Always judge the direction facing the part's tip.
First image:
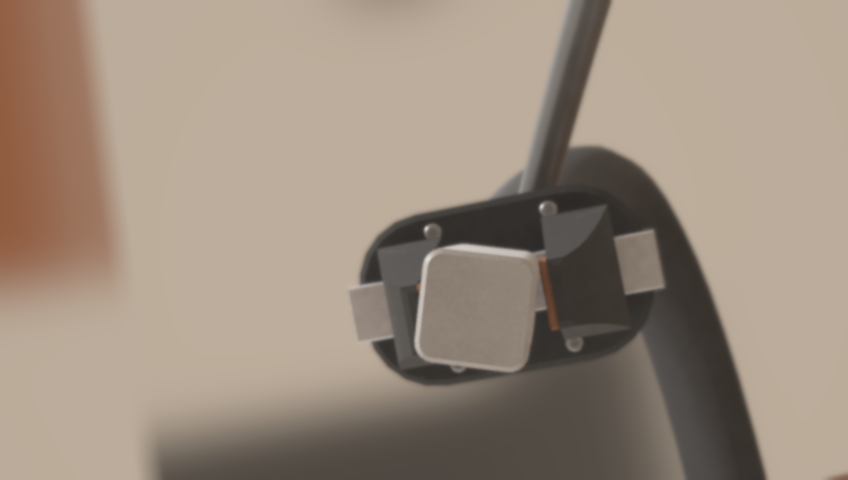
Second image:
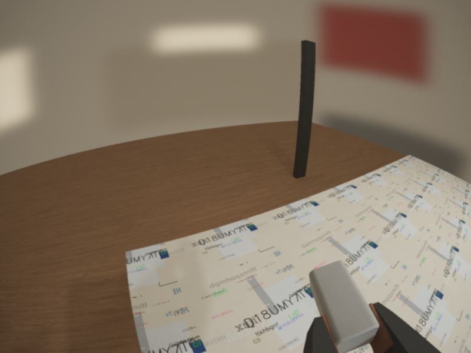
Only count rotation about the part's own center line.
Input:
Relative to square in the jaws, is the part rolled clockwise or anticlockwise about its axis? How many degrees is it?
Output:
18° clockwise

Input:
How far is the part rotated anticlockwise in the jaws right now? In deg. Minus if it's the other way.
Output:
-18
